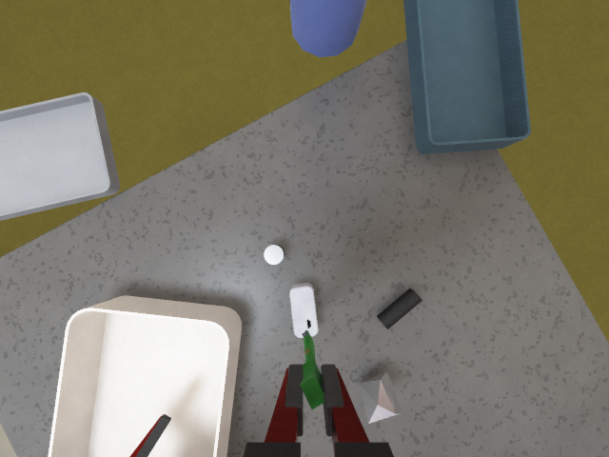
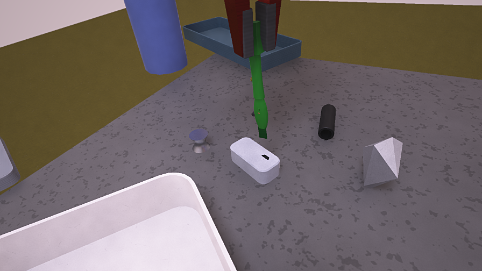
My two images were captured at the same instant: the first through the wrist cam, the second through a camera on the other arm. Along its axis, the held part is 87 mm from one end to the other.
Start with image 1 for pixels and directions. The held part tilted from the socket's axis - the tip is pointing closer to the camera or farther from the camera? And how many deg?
8° farther
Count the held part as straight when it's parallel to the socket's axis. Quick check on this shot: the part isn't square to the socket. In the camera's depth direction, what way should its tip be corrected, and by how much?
Toward the camera, 8°
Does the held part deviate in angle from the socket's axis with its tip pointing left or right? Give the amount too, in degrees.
1° left
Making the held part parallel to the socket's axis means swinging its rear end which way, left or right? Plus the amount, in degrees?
1° left
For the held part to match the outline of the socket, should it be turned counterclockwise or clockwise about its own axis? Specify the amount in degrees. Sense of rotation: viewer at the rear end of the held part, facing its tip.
Hard to tell from this view: probably between 48° clockwise and 16° clockwise. A closer look or another angle would help.
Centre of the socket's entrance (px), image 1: [309, 323]
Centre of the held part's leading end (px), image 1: [308, 333]
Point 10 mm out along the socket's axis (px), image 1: [309, 328]
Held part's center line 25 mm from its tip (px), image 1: [309, 344]
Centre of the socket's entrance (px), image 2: [265, 156]
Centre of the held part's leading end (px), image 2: [263, 137]
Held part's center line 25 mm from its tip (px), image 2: [260, 109]
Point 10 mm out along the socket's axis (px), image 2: [265, 148]
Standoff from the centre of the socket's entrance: 22 mm
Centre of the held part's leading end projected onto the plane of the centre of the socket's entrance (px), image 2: [264, 157]
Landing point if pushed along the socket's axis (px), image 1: [307, 323]
